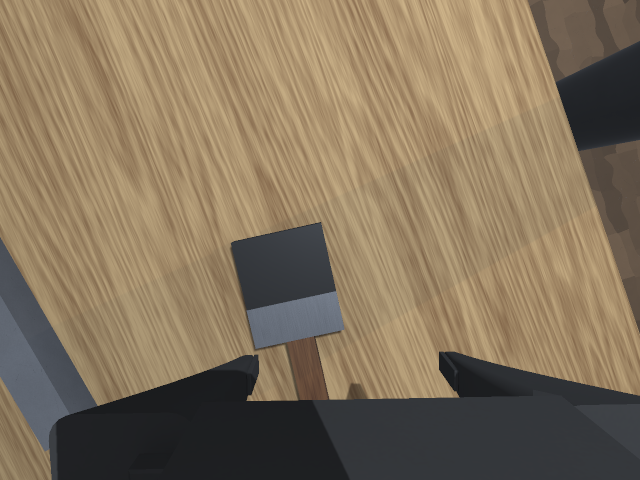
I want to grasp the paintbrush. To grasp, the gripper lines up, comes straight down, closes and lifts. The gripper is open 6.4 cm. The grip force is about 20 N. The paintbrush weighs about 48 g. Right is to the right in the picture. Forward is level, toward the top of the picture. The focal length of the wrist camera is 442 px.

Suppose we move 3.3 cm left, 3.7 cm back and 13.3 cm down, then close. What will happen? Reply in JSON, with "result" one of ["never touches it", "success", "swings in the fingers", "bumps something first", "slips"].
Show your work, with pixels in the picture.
Open fingertips: [237, 343] and [333, 341]
Their height above the table: 0.8 cm
Way in: clear.
The fingers overlap it by 0.5 cm from their tips.
Width at the pads: 4.0 cm
Once gripped, the pads press on it about 10° from head-on.
Weight: about 48 g
Center of mass: [297, 321], 1.6 cm horizontally from the middle of where it's gripped
The pads can hold that.
Answer: {"result": "success"}
